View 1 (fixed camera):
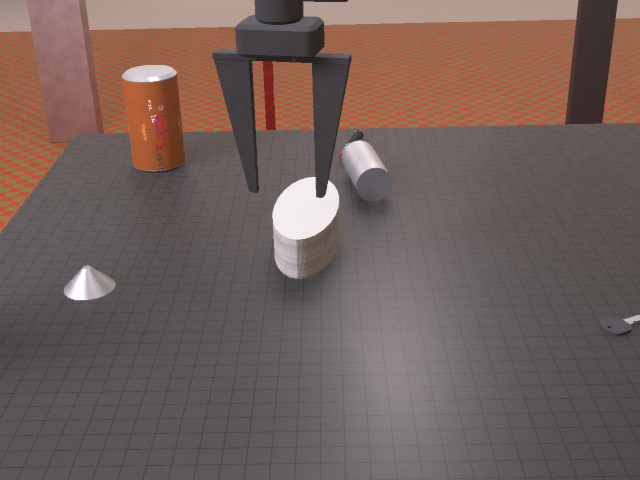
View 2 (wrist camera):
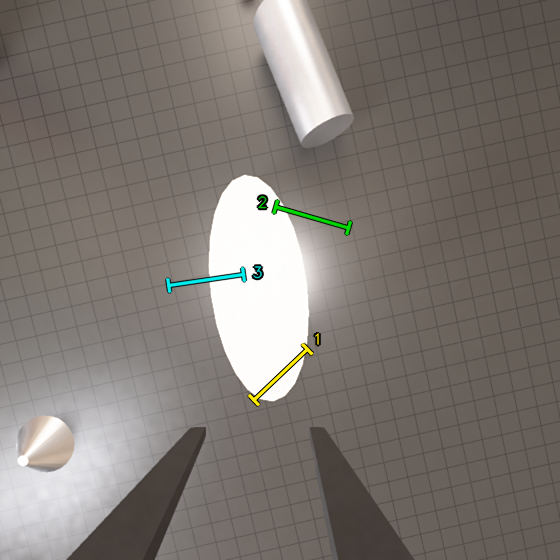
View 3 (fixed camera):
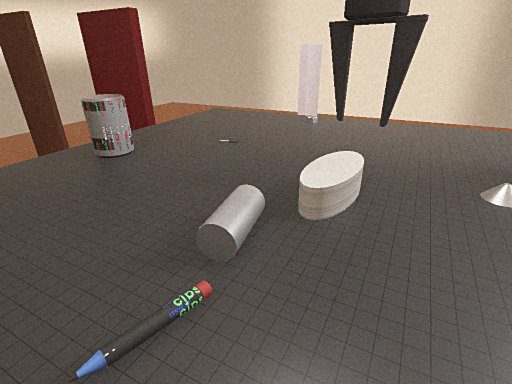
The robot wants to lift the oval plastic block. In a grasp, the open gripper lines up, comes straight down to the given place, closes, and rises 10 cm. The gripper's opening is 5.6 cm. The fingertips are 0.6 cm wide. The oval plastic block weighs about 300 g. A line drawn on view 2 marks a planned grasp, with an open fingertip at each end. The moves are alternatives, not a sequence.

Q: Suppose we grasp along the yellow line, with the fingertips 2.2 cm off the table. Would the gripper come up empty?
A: Yes

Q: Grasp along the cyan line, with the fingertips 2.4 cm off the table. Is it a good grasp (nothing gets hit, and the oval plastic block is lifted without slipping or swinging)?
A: No

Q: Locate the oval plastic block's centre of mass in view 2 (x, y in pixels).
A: (260, 287)
